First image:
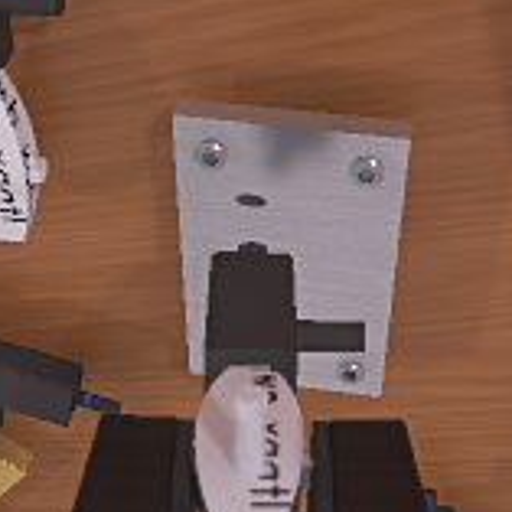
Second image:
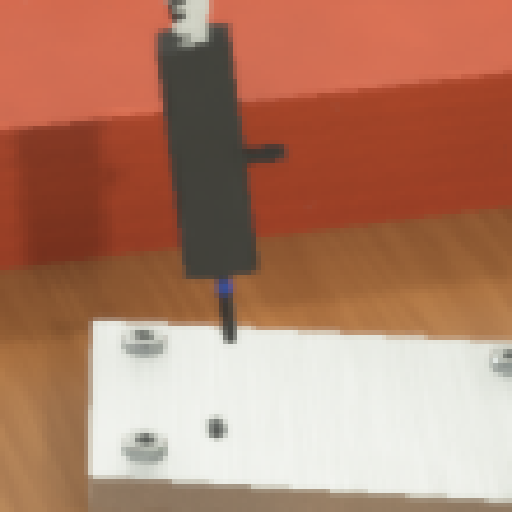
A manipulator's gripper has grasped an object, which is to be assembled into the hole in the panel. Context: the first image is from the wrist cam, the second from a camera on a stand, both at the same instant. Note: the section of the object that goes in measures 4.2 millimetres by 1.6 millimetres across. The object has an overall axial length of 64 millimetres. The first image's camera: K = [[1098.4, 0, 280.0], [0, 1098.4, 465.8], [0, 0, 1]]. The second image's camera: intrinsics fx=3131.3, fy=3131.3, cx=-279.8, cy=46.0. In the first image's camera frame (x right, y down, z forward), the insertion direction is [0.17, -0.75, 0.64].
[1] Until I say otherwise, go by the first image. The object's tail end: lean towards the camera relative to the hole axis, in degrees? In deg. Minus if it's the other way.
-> 12
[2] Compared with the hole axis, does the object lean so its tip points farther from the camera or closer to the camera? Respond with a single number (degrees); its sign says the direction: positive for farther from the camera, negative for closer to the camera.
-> 12
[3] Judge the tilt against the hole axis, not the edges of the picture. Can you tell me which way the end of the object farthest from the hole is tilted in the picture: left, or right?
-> Right
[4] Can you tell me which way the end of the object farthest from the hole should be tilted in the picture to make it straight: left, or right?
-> Left
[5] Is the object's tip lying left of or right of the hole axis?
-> right
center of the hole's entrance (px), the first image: (250,200)
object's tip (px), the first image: (252,246)
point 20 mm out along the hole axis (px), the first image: (224,286)
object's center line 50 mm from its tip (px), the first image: (249,467)
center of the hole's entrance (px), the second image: (216,428)
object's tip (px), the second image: (230,339)
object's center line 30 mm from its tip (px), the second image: (195,60)
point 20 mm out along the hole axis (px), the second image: (228,257)
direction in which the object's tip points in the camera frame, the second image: [0.15, 0.97, 0.20]
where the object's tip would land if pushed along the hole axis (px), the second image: (224,419)
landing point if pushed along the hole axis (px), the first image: (263,207)
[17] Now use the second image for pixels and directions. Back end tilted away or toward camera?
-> away
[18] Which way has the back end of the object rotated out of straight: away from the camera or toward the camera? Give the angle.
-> Away from the camera, 10°
